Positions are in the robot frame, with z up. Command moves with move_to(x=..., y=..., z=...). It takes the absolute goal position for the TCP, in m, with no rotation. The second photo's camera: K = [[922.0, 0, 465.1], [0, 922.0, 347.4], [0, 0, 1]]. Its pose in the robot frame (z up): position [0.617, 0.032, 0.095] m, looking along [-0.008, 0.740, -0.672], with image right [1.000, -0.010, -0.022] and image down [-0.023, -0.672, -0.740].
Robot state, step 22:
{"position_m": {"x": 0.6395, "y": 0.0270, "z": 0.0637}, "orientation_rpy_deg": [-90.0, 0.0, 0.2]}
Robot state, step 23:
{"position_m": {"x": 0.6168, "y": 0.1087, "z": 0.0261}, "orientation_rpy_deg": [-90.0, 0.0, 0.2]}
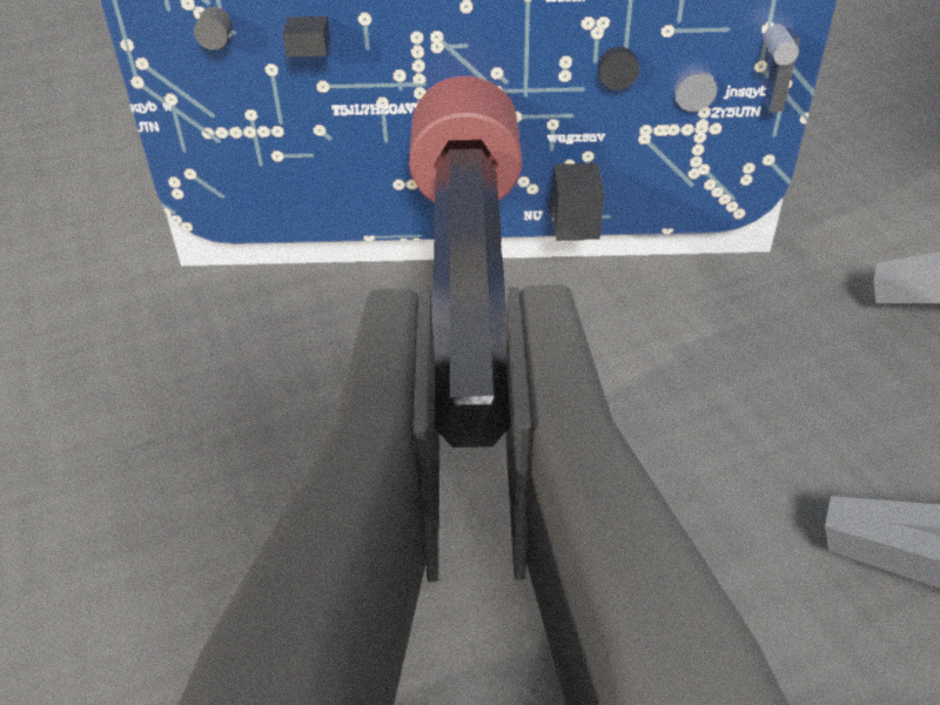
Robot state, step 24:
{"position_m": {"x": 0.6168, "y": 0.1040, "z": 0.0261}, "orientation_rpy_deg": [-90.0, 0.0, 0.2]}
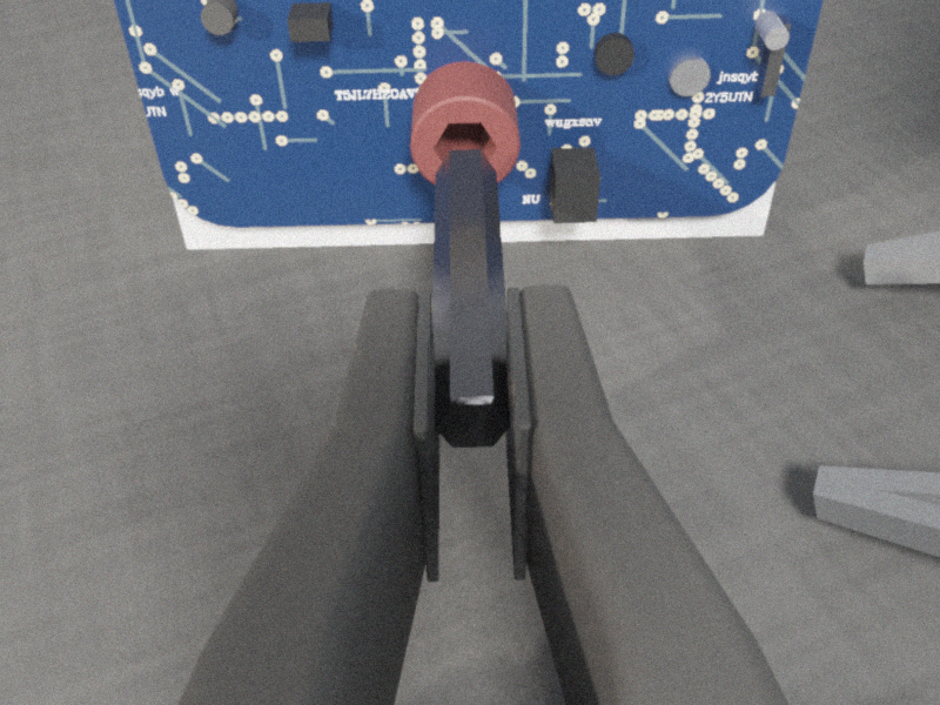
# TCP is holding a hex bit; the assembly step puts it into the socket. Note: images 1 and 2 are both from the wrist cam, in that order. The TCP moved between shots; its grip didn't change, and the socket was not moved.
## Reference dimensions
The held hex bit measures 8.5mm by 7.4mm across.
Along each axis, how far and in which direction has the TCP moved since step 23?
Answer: {"x": 0.0000, "y": -0.0047, "z": 0.0000}

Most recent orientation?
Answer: [-90.0, 0.0, 0.2]

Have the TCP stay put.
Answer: move_to(x=0.6168, y=0.1040, z=0.0261)
